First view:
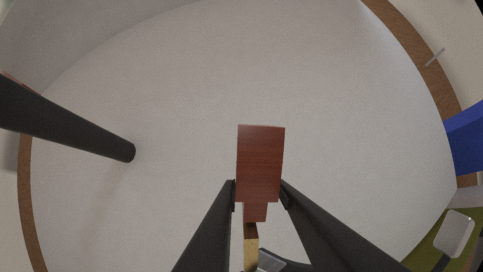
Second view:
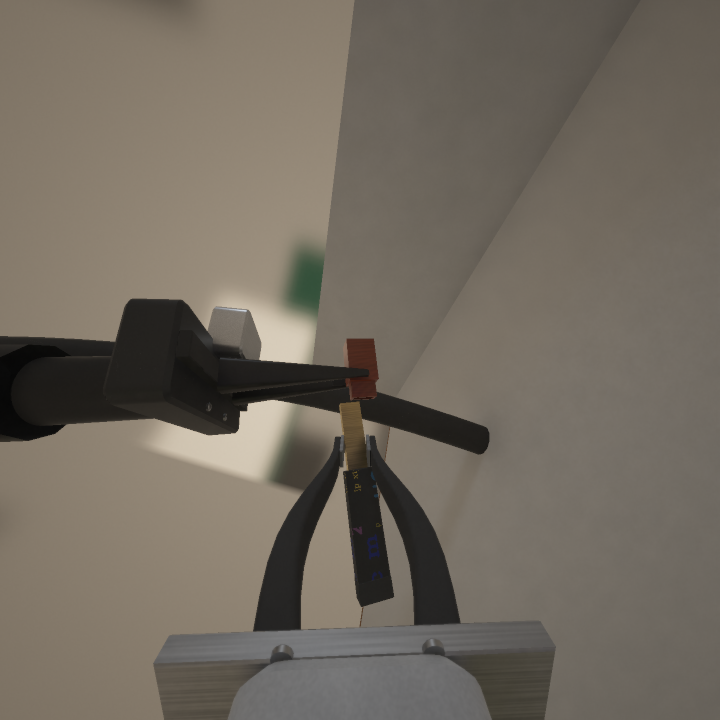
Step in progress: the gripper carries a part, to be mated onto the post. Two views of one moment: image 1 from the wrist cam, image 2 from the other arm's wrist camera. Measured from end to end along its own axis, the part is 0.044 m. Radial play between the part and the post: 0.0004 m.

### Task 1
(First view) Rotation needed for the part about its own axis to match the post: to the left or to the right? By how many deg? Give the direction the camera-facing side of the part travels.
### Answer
1° right

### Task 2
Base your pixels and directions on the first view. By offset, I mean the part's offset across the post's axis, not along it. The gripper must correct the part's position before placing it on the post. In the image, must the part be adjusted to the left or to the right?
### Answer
To the left

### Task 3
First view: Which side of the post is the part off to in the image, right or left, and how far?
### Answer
Right, 1.1 mm

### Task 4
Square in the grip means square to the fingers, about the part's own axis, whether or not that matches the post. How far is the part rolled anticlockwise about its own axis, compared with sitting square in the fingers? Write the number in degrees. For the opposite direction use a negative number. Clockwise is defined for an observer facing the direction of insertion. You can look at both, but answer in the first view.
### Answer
0

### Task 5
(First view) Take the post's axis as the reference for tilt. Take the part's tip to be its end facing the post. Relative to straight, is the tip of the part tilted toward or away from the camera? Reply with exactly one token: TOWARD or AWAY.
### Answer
TOWARD

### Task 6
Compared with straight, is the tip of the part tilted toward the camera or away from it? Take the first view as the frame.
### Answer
The tip is tilted 3° toward the camera.

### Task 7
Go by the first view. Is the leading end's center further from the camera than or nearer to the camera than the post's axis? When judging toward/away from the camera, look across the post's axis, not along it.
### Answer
Further

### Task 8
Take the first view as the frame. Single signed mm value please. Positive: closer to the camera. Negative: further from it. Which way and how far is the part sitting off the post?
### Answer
-10.9

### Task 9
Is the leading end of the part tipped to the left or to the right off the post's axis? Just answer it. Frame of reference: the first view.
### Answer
Left
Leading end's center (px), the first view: [252, 212]
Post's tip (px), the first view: [250, 229]
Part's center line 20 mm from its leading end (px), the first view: [255, 176]
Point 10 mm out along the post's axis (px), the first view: [250, 211]
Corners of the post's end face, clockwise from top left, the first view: [242, 221], [255, 220], [259, 238], [244, 239]
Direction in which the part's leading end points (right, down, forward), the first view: [-0.04, 0.99, 0.10]
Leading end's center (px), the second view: [363, 398]
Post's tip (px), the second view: [349, 403]
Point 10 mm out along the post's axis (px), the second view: [347, 390]
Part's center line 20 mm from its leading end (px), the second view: [360, 372]
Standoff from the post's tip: 2.3 mm
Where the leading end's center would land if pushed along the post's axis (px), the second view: [363, 401]
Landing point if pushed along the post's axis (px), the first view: [252, 216]
